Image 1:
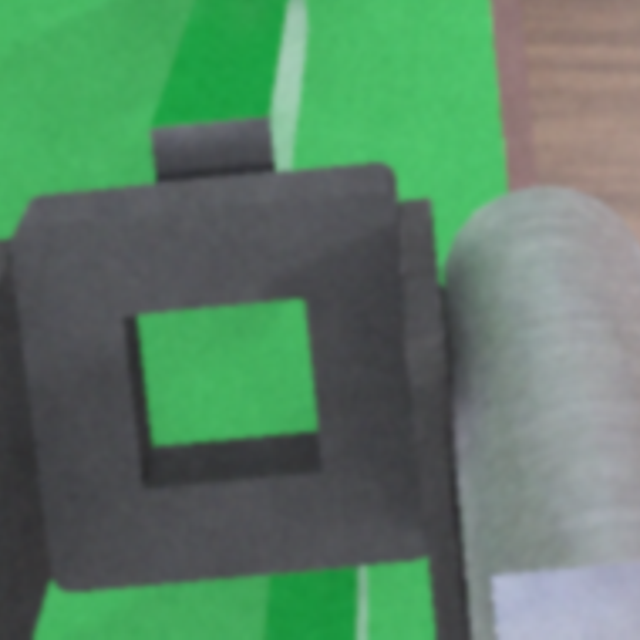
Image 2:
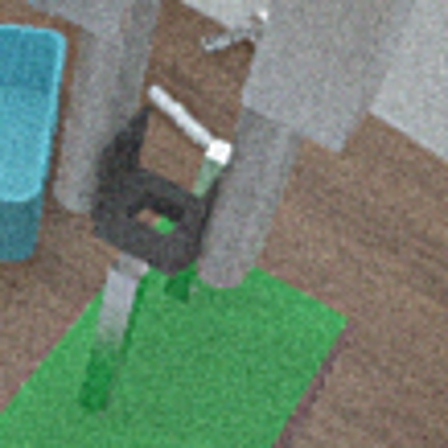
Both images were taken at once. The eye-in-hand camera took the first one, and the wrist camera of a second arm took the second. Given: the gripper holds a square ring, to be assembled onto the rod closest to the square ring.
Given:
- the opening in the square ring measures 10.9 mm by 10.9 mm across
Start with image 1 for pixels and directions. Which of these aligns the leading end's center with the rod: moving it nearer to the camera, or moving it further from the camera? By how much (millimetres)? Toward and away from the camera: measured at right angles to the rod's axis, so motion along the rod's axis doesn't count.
9.5 mm nearer
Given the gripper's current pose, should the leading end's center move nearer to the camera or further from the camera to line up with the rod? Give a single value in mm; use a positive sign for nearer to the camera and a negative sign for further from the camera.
9.5
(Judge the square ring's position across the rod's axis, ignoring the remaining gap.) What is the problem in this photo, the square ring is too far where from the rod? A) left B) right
B
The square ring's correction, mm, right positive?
-2.9 mm
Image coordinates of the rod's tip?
[216, 181]
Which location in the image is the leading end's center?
[229, 355]
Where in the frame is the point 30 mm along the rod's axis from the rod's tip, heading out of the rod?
[179, 343]
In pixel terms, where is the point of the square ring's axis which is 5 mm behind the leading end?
[224, 384]
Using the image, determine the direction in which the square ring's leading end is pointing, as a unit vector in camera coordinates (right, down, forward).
[0.01, -0.13, 0.99]
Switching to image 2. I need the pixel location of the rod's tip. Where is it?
[131, 266]
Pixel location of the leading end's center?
[153, 230]
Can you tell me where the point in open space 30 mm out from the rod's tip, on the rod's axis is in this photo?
[153, 181]
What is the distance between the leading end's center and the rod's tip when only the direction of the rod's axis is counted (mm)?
4.8
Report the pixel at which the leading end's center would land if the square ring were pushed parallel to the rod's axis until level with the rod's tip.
[150, 242]
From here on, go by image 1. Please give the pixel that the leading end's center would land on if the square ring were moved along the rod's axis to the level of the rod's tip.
[233, 329]
